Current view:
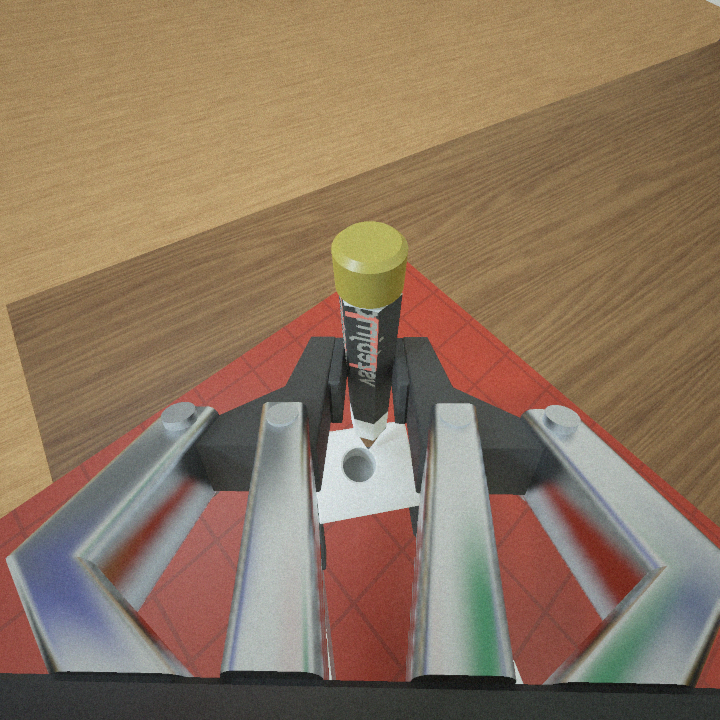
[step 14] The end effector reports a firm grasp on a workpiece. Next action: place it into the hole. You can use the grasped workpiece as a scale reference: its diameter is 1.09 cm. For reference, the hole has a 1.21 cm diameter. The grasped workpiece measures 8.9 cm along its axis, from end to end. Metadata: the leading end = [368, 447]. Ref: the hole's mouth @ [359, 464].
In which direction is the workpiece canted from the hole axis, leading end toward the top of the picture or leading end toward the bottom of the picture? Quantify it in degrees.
Down, 9°
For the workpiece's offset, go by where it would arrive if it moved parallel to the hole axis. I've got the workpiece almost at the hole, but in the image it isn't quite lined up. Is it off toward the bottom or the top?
top
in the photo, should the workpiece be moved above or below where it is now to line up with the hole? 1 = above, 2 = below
2
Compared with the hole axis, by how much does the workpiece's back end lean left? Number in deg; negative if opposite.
4
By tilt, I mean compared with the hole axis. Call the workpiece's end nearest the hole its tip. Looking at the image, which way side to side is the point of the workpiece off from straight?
Right
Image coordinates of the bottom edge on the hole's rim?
[359, 482]
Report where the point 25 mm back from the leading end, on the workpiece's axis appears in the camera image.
[368, 420]
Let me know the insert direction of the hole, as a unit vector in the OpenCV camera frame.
[-0.07, 0.42, 0.91]
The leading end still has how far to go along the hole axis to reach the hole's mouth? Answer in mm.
Unclear from nearly end-on: roughly 0 to 9 mm. A look from the side would help.
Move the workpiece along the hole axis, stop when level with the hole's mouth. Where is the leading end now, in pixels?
[367, 449]
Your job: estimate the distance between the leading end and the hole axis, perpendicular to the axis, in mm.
6 mm
